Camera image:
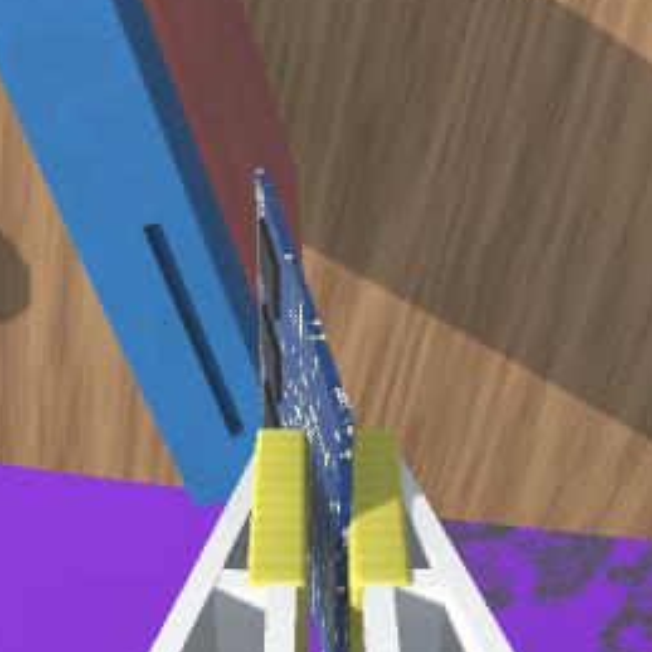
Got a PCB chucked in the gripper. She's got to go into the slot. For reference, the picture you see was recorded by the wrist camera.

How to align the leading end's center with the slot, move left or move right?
Left
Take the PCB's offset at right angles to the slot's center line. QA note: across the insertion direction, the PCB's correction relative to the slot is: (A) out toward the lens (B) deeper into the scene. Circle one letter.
B
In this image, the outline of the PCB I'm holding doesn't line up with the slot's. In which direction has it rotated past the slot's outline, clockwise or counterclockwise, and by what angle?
Clockwise, 16°.
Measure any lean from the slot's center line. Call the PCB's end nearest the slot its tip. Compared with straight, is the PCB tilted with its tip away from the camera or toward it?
It's tilted with its tip away from the camera.
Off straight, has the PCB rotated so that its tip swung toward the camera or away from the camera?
Away from the camera
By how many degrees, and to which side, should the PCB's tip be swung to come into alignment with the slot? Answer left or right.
8 degrees, right
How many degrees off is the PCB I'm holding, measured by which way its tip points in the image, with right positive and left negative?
-8°
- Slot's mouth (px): [197, 337]
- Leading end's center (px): [263, 296]
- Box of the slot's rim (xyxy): [142, 222, 247, 439]
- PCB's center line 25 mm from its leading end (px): [288, 384]
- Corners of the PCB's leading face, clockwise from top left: [255, 169], [265, 168], [271, 408], [261, 409]
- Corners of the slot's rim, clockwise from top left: [142, 226], [159, 222], [247, 435], [231, 439]
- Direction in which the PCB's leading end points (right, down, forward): [-0.17, -0.56, 0.81]
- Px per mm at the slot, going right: 5.8
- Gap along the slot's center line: 8.2 mm
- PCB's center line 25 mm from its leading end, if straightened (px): [263, 390]
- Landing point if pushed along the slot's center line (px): [263, 269]
